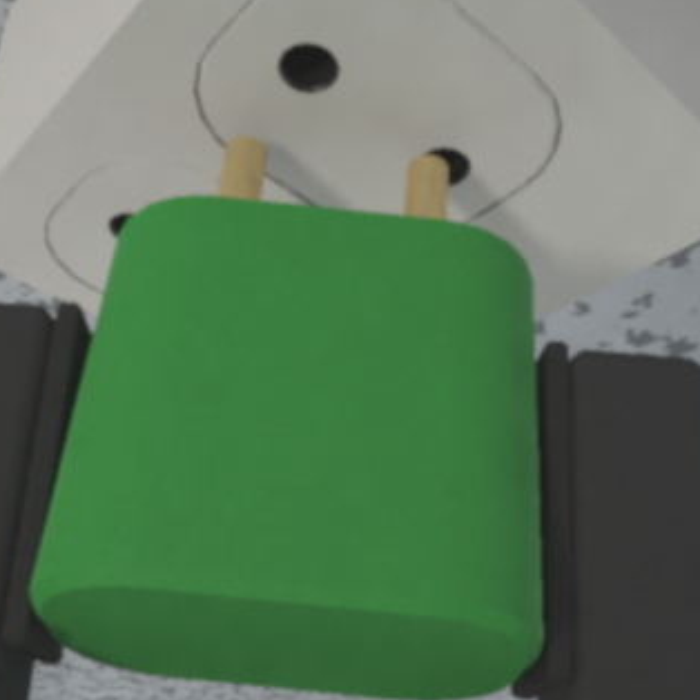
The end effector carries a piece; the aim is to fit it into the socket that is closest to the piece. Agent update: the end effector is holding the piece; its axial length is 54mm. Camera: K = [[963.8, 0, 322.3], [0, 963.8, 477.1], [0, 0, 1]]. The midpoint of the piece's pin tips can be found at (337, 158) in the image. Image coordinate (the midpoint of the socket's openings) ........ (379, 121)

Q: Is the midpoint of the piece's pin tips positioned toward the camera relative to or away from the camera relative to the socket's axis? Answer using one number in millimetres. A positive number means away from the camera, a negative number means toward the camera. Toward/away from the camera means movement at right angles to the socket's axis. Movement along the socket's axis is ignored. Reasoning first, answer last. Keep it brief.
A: Tip at (337, 158), socket at (379, 121)
Gap along the axis ≈ 1.9 mm
Pushed straight in, it lands at (338, 144)
Its miss has a component of 25.2 px away from the camera
Scale that way ≈ 7.24 px/mm
Offset = 25.2 / 7.24 = 3.5 mm
=> 3.5

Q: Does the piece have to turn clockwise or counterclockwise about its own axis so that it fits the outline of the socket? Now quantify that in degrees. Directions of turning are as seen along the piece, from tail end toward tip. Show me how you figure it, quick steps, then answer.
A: Across its tip, its midline runs from (227, 146) to (447, 169)
Matched to the socket, that would run from (249, 93) to (414, 215)
So it's rolled about 38° counterclockwise
=> Clockwise, 38 degrees

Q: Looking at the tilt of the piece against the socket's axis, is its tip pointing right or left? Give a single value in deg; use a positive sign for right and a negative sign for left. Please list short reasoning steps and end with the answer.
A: Tip at (337, 158)
50 mm back along its center line: (289, 604)
If it were straight, that would be at (304, 617)
The difference has a component of 15.5 px left
At about 12.29 px/mm, that's 15.5 / 12.29 = 1.3 mm
Its tail end leans asin(1.3 / 50) = 1° that way, so its tip points right
=> 1

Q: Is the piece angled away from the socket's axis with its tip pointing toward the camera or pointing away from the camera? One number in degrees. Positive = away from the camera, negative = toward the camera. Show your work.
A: Tip at (337, 158)
50 mm back along its center line: (289, 604)
If it were straight, that would be at (304, 617)
The difference has a component of 10.7 px toward the camera
At about 3.75 px/mm, that's 10.7 / 3.75 = 2.9 mm
Its tail end leans asin(2.9 / 50) = 3° that way, so its tip points away from the camera
=> 3

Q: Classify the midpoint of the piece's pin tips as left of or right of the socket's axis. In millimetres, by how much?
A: Left, 4.1 mm

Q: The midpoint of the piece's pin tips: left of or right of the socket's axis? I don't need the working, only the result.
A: Left

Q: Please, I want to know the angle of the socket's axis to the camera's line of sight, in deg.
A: 44 degrees

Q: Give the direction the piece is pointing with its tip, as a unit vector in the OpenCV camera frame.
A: [0.08, -0.87, 0.48]
